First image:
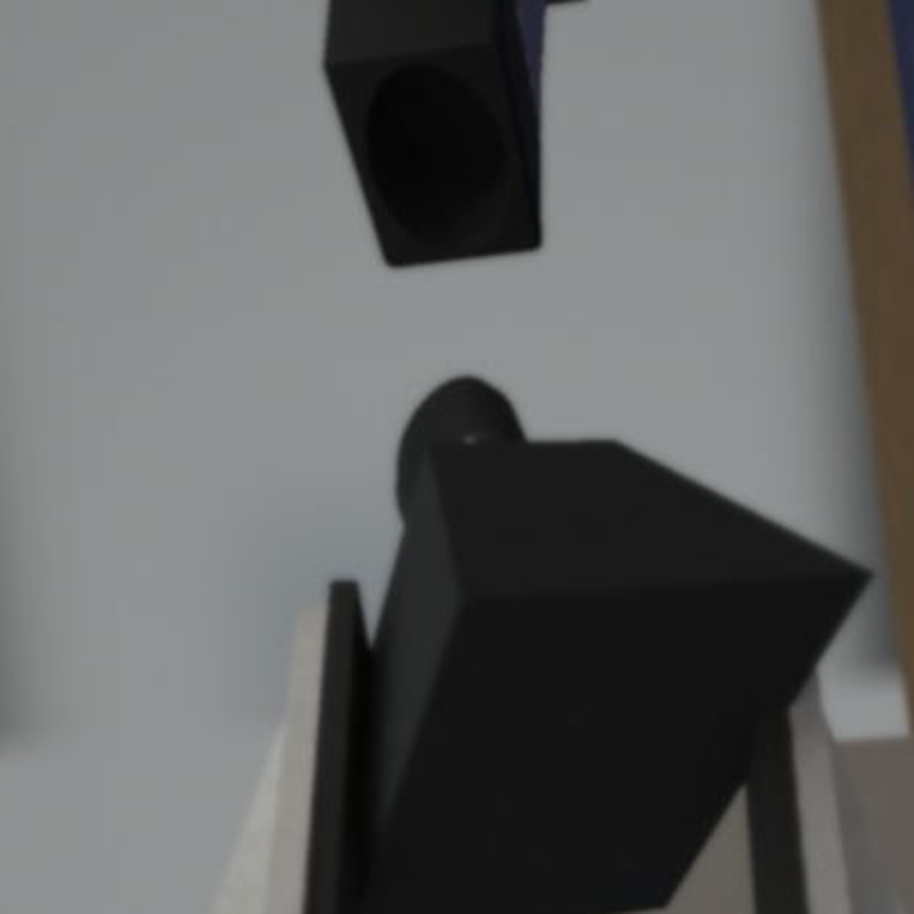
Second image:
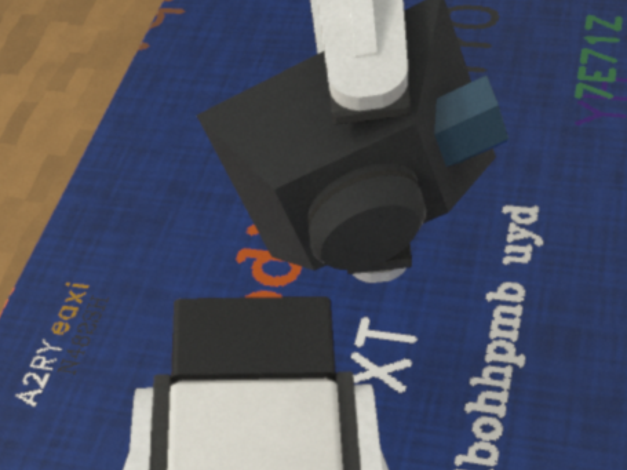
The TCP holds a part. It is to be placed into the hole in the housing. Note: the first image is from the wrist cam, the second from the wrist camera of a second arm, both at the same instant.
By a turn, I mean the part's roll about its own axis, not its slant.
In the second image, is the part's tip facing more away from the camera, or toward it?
toward
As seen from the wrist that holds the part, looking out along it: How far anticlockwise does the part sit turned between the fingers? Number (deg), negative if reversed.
-17
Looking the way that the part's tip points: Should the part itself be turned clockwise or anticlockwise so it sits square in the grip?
anticlockwise
